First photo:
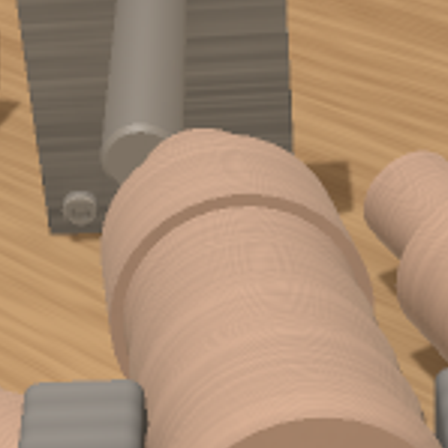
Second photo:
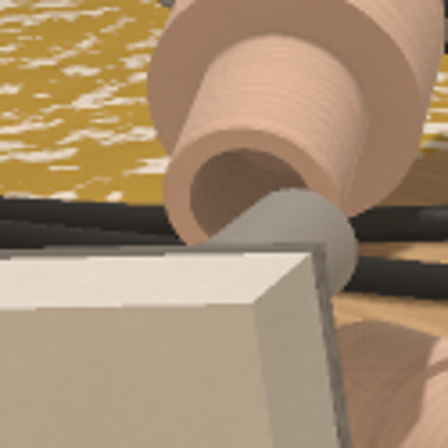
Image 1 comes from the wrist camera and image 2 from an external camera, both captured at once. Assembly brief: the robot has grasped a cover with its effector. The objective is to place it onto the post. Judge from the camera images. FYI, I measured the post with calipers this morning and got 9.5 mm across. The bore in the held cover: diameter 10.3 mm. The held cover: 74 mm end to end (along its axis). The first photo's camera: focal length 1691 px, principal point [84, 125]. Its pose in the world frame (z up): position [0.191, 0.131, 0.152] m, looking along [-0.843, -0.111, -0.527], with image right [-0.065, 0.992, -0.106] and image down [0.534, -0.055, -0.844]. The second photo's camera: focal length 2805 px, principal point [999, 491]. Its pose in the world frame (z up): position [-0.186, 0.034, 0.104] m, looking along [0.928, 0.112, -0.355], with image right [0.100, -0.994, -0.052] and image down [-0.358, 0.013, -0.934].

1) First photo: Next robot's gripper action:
Swing the cover's rear end 6° left and 15° away from the camera, pivoting on its leading end. Move the cover 7.0 mm left and 2.0 mm away from the camera. Then push it straight on.
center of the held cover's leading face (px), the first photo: [201, 190]
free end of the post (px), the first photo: [141, 161]
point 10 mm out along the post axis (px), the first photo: [137, 210]
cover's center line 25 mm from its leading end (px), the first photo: [228, 275]
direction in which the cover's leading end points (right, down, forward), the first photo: [-0.04, -0.30, 0.95]
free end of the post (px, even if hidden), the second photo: [302, 243]
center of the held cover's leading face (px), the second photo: [251, 203]
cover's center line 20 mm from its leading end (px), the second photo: [290, 93]
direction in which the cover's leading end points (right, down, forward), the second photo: [0.04, 0.57, -0.82]
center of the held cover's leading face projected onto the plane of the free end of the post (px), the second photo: [215, 230]
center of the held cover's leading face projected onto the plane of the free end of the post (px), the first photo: [202, 149]
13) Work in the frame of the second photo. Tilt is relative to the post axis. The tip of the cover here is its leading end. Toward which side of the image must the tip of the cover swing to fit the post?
Left
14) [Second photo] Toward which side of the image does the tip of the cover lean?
Right
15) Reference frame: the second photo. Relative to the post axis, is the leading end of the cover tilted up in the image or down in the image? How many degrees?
14° down
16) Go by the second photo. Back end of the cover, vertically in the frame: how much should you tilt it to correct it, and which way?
14°, down
